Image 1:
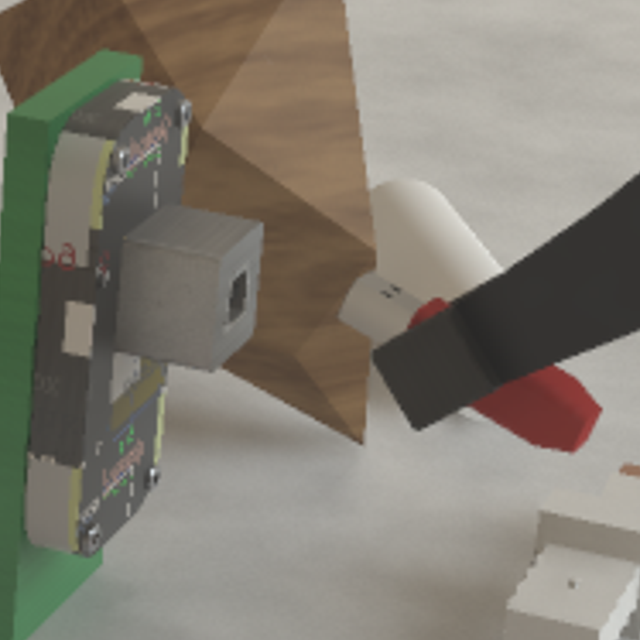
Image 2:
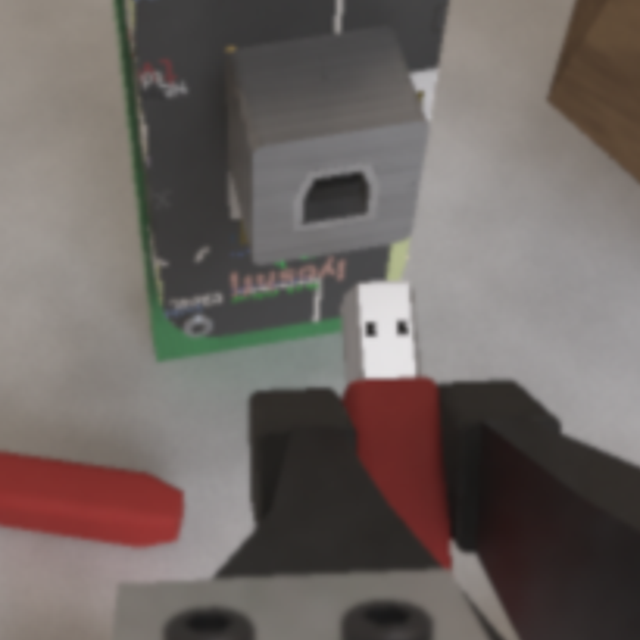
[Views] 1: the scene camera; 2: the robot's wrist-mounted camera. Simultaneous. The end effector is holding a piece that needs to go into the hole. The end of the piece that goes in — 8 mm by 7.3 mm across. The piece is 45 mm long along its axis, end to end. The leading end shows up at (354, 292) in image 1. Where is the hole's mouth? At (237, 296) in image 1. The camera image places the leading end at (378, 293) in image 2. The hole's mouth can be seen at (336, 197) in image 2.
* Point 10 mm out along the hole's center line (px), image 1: (293, 308)
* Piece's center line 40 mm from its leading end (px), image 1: (560, 415)
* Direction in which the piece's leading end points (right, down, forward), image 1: [-0.78, -0.50, 0.37]
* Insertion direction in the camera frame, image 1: [-0.90, -0.20, 0.39]
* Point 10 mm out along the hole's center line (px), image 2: (354, 256)
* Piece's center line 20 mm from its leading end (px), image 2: (391, 460)
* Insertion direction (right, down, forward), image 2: [-0.16, -0.86, 0.48]
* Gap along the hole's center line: 20 mm
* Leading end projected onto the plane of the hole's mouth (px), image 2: (339, 168)
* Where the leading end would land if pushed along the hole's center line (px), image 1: (240, 269)

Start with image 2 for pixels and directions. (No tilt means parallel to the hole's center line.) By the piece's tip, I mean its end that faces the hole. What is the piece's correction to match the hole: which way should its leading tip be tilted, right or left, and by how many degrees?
Left, 12 degrees

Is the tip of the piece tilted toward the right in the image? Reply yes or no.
yes

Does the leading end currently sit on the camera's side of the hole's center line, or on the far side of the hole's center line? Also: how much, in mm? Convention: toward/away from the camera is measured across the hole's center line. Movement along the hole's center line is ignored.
Camera's side, 5 mm

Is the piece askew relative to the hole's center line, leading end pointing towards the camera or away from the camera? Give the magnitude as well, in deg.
Towards, 14°

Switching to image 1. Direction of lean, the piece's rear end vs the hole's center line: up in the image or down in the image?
Down

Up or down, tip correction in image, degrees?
Down 19°
